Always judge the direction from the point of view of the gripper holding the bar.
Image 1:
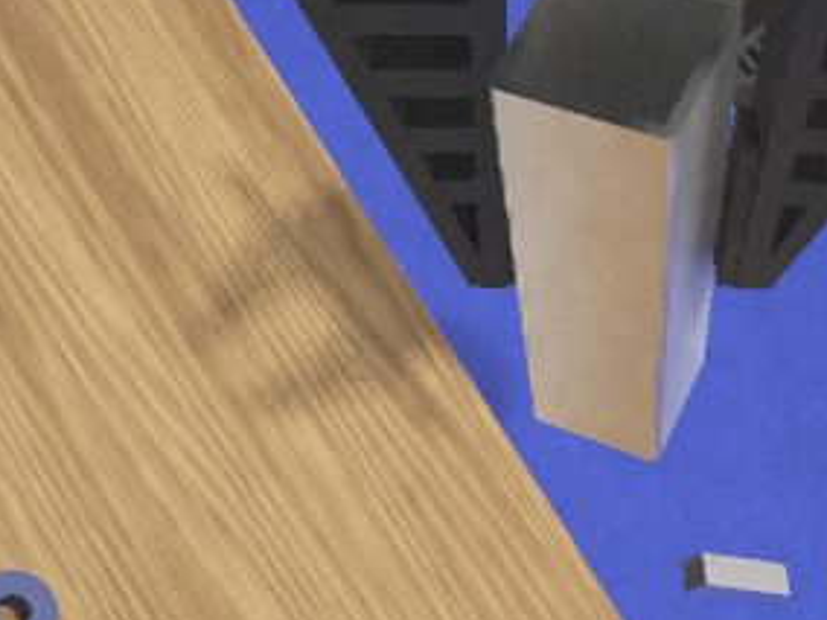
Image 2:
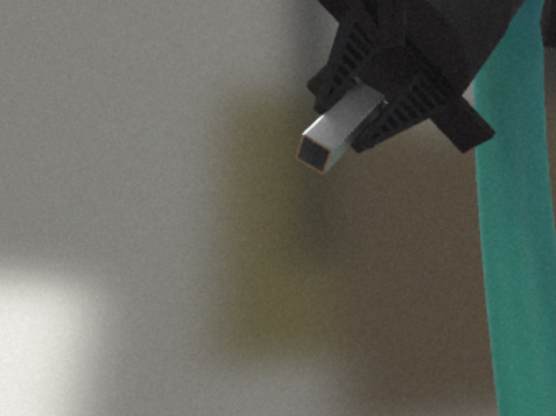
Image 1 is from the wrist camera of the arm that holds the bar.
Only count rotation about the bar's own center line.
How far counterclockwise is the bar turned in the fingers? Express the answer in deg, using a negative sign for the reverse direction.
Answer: -24

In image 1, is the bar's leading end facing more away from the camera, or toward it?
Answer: away
